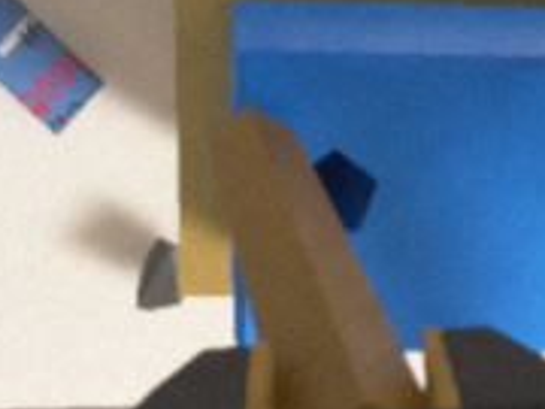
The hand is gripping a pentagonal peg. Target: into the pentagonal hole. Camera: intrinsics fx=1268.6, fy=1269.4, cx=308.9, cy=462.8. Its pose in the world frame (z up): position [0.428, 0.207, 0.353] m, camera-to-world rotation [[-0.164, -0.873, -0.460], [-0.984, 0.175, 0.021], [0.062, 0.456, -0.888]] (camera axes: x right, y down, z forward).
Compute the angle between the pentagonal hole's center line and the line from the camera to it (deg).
16

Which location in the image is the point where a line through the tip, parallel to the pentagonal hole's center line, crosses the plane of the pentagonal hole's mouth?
(252, 146)

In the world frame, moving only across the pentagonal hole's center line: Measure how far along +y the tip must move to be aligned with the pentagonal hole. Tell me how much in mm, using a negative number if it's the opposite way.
-10

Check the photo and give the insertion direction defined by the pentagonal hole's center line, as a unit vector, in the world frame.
[0.00, 0.00, -1.00]

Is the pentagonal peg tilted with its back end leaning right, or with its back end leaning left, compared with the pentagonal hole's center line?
right

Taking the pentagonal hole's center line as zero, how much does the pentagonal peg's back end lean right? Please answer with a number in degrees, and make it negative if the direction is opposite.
+4

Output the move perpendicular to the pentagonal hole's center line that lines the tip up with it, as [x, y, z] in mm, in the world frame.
[-8.9, -10.2, 0.0]

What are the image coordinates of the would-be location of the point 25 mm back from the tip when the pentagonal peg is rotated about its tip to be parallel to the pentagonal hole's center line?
(257, 199)

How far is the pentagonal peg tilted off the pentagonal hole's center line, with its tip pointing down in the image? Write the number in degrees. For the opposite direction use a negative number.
-1

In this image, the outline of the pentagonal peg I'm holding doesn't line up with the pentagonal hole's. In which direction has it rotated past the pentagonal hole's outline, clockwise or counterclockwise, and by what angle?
Counterclockwise, 7°.

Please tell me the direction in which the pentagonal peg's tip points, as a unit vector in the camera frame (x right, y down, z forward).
[-0.13, -0.47, 0.87]

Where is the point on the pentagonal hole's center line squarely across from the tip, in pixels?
(334, 199)

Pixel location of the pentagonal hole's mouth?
(333, 195)

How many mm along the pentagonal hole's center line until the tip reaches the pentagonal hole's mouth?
2 mm

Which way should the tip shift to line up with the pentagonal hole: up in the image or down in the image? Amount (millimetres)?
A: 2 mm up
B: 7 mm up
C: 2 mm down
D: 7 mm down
D

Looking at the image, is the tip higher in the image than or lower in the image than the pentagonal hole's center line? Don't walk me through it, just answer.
higher

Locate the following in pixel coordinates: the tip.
(252, 150)

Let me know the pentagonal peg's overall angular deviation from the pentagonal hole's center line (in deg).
4
